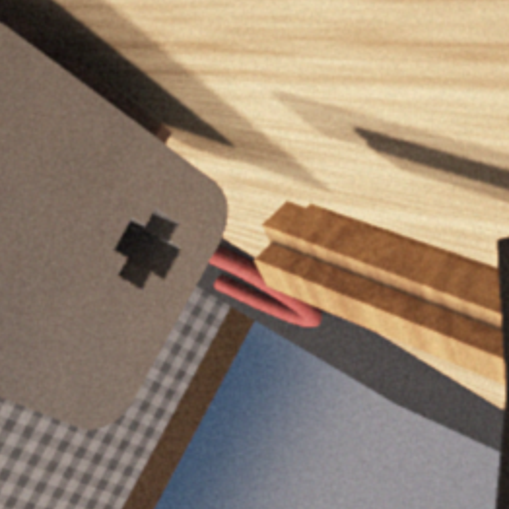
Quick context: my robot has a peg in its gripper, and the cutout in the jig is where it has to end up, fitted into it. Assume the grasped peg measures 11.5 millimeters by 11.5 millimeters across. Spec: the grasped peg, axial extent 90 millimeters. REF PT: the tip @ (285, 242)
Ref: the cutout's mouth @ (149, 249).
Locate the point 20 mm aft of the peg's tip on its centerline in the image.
(398, 285)

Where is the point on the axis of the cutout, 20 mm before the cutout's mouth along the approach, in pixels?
(231, 285)

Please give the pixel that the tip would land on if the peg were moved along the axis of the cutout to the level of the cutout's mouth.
(111, 175)

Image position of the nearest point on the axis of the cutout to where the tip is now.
(317, 322)

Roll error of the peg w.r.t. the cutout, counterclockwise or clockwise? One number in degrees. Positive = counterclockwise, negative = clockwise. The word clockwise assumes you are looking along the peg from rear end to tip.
-23

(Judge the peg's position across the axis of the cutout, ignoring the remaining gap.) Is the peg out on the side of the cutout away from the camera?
No

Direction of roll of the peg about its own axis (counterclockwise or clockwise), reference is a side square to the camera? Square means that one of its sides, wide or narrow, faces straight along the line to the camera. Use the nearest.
clockwise
